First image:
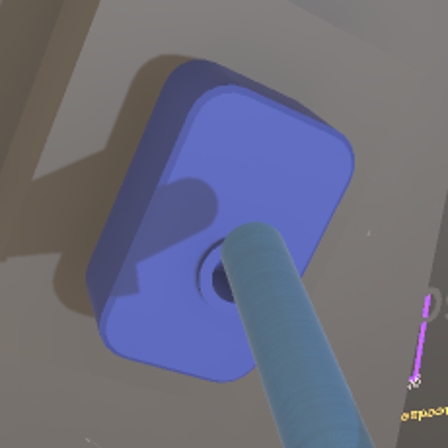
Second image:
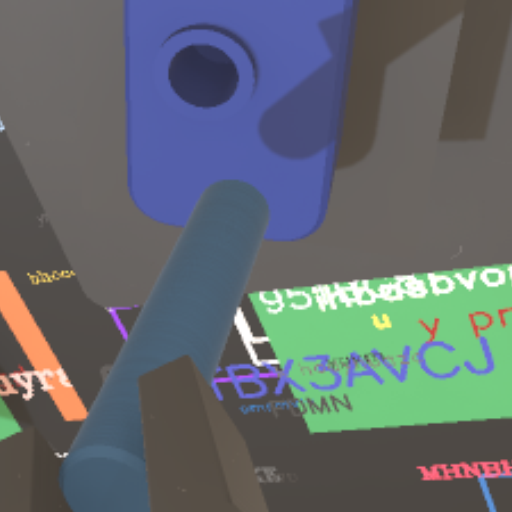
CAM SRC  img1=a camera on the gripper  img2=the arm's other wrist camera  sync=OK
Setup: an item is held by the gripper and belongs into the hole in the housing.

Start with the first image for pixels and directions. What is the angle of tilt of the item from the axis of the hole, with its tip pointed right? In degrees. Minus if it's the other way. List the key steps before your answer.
Tip at (251, 247)
50 mm back along its center line: (300, 375)
If it were straight, that would be at (319, 341)
The difference has a component of 18.3 px left
At about 4.66 px/mm, that's 18.3 / 4.66 = 3.9 mm
Its back end leans asin(3.9 / 50) = 4° that way, so its tip points right
Final answer: +4
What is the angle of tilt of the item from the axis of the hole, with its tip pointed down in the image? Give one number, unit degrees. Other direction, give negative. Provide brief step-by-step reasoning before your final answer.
Tip at (251, 247)
50 mm back along its center line: (300, 375)
If it were straight, that would be at (319, 341)
The difference has a component of 32.7 px down in the image
At about 4.17 px/mm, that's 32.7 / 4.17 = 7.8 mm
Its back end leans asin(7.8 / 50) = 9° that way, so its tip points up in the image
Final answer: -9
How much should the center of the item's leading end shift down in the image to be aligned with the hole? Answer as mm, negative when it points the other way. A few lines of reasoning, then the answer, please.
Tip at (251, 247), hole at (240, 276)
Gap along the axis ≈ 28.5 mm
Pushed straight in, it lands at (223, 208)
Its miss has a component of 69.9 px up in the image
Scale that way ≈ 3.23 px/mm
Offset = 69.9 / 3.23 = 21.6 mm
Final answer: +21.6
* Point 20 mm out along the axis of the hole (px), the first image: (259, 306)
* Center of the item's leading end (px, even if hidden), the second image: (233, 210)
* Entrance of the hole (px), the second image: (203, 76)
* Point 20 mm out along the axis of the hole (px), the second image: (184, 118)
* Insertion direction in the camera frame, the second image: [0.32, -0.58, 0.75]
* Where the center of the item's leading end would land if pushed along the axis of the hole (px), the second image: (255, 144)
